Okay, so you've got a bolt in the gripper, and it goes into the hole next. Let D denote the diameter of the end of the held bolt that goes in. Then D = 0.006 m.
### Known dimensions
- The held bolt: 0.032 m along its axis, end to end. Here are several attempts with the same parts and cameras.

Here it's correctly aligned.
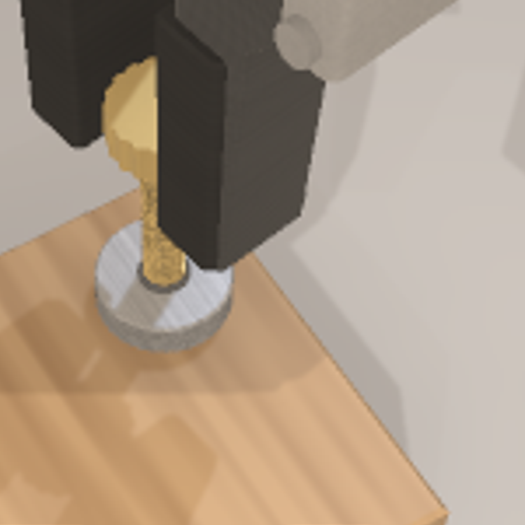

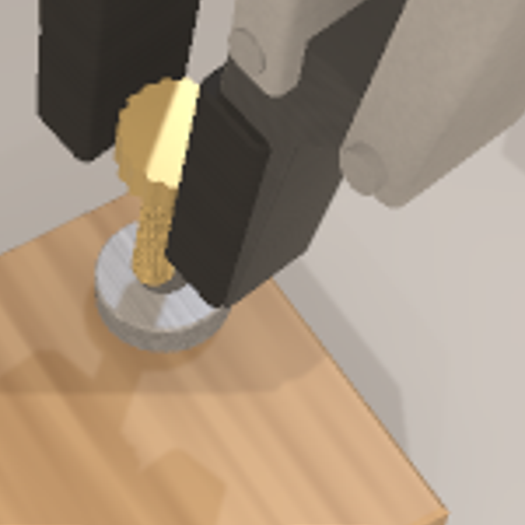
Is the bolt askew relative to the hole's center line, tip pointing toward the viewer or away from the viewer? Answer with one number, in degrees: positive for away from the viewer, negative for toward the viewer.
8.0

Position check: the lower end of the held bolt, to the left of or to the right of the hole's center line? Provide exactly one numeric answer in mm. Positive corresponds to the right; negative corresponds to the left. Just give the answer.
-1.5

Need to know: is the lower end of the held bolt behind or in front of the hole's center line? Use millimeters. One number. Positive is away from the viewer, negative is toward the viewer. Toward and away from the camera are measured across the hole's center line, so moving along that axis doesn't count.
-1.5

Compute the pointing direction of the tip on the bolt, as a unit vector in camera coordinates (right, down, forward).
[-0.08, 0.27, 0.96]

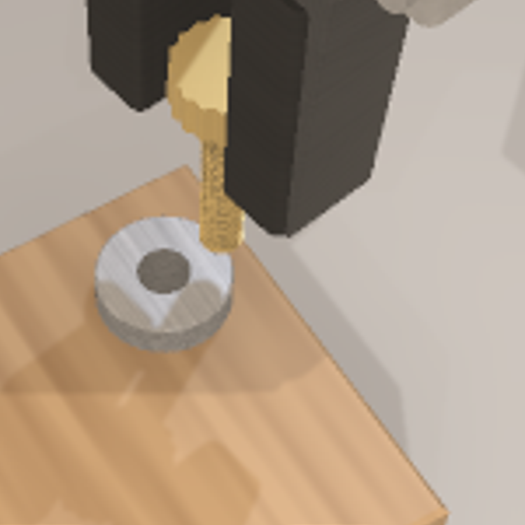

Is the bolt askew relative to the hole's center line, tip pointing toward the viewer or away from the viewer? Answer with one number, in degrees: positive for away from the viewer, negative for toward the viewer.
0.4

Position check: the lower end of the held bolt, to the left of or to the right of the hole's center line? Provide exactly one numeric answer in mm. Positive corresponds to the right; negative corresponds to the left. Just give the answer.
7.5

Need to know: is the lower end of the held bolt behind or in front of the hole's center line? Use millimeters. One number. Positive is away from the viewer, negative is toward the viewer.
0.6

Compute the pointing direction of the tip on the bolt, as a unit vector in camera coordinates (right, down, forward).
[0.02, 0.40, 0.92]

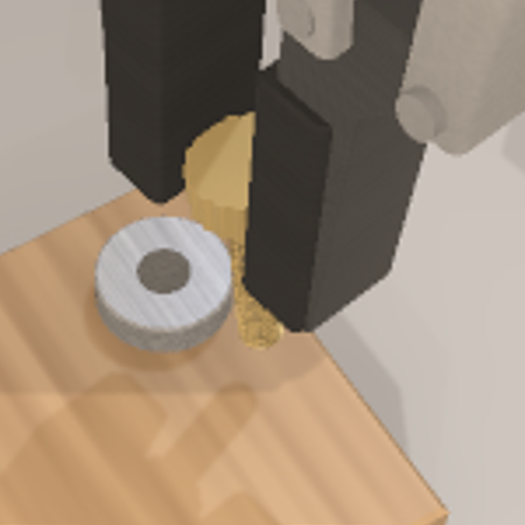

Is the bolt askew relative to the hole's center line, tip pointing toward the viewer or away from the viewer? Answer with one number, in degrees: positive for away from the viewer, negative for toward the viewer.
-2.7

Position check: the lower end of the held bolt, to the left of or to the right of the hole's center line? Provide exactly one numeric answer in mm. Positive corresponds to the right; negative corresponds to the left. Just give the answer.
13.3

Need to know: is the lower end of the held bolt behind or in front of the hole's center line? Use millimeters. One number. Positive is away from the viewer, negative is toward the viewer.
-11.3

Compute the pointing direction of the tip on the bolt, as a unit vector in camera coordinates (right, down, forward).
[0.13, 0.45, 0.88]

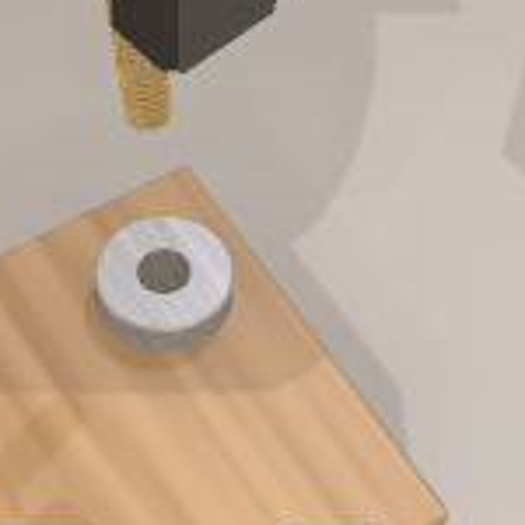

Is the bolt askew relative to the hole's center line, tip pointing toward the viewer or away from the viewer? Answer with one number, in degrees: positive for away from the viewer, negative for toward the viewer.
-5.7

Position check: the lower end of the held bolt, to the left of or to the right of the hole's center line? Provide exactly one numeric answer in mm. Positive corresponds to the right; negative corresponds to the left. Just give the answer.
-1.8

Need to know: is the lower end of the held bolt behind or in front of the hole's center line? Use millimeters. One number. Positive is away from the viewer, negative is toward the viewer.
2.3

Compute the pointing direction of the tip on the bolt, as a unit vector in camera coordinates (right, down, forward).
[0.13, 0.49, 0.86]

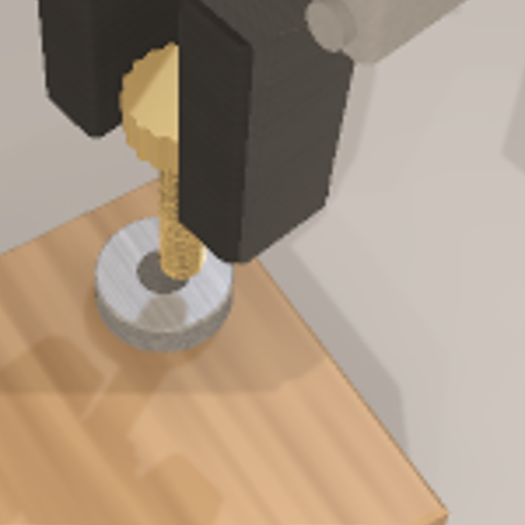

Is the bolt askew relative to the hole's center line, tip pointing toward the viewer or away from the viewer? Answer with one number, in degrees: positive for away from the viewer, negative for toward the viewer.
0.0

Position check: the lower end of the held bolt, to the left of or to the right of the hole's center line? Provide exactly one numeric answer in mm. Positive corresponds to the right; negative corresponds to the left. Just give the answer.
2.3

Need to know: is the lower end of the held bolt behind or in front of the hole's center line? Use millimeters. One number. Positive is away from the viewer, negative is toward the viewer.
-2.6

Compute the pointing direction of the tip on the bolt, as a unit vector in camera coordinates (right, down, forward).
[0.02, 0.40, 0.91]

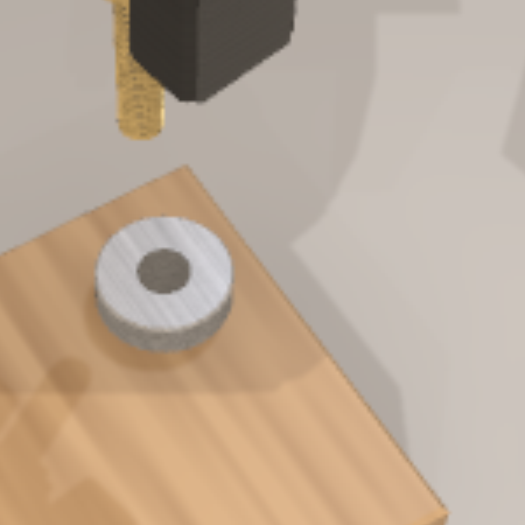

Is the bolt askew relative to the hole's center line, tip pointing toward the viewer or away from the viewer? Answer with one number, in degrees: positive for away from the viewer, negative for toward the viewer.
0.0

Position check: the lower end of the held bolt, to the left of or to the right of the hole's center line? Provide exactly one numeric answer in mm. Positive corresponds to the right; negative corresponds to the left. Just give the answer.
-2.8

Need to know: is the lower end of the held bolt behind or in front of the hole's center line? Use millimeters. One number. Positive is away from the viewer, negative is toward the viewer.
5.3

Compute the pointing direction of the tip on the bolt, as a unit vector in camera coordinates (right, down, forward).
[0.02, 0.40, 0.91]
